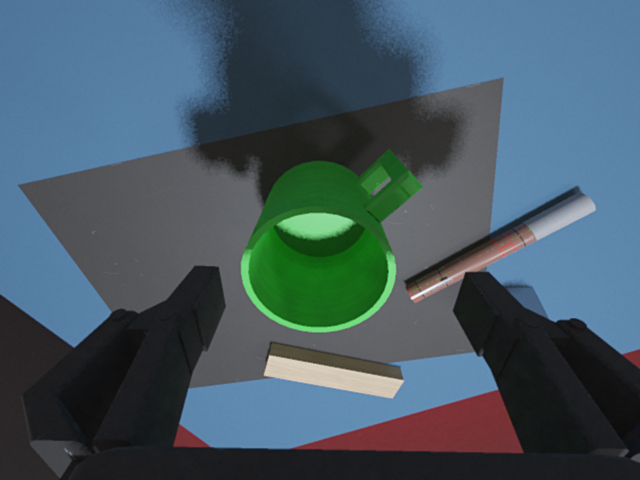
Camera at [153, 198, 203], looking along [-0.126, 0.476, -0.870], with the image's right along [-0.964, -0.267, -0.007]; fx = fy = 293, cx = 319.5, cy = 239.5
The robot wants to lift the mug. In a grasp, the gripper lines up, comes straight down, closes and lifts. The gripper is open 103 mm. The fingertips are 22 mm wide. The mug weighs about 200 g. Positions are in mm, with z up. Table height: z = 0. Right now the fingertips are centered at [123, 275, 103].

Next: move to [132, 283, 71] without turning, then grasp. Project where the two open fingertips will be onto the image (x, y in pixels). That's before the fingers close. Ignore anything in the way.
[222, 257] and [412, 261]

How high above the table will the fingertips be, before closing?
71 mm

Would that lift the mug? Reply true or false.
true
